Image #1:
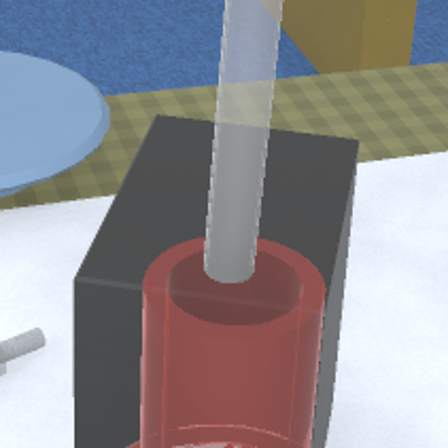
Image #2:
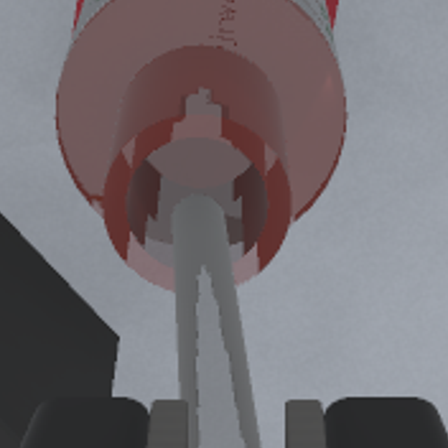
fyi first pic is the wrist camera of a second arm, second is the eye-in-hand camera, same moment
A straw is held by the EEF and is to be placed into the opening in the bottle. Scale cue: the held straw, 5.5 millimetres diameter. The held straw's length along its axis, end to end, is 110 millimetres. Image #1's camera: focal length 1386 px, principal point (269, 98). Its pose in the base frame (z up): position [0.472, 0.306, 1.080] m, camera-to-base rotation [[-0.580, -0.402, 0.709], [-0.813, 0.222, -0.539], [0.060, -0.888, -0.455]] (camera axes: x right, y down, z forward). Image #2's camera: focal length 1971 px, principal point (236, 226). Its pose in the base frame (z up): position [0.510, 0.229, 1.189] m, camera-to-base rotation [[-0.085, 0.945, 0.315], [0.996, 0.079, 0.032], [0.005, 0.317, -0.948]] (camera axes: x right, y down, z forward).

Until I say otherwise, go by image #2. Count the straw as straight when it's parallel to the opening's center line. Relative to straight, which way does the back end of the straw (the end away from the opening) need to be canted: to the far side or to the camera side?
Far side
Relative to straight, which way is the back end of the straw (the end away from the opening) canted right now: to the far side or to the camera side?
Camera side
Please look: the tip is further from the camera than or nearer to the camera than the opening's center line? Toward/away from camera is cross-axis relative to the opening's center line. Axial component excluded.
Further
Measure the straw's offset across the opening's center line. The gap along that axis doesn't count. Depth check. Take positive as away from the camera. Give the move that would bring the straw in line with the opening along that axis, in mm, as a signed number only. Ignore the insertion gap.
-1.0
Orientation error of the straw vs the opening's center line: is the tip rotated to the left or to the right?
Left
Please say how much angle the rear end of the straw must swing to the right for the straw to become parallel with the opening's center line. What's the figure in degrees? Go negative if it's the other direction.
-2
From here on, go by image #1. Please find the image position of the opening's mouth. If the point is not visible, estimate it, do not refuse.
(234, 284)
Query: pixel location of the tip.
(228, 267)
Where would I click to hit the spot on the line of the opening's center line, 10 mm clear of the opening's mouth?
(239, 206)
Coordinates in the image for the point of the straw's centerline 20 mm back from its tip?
(243, 114)
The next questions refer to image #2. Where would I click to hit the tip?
(198, 220)
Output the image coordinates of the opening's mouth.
(197, 205)
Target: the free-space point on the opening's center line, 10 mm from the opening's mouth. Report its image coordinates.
(195, 236)
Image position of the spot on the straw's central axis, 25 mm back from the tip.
(204, 281)
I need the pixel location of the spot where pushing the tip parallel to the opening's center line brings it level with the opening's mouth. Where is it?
(198, 214)
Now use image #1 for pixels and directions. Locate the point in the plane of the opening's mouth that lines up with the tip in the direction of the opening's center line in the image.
(227, 280)
